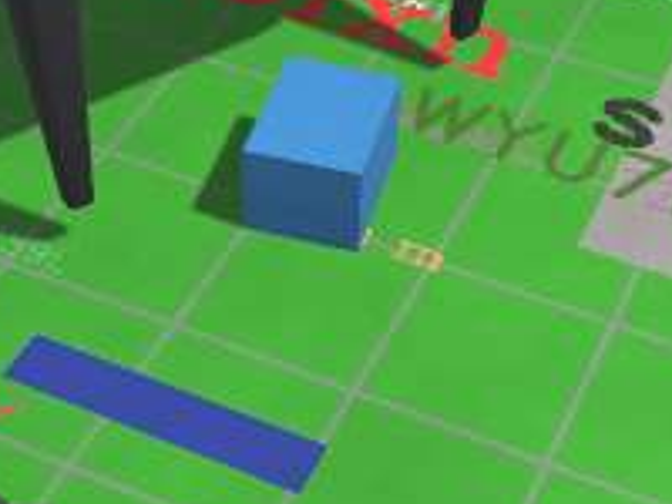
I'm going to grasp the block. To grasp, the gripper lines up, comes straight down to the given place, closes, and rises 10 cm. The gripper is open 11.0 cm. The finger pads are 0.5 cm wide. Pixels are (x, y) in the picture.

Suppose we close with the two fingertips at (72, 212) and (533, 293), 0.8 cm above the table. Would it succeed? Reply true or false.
false
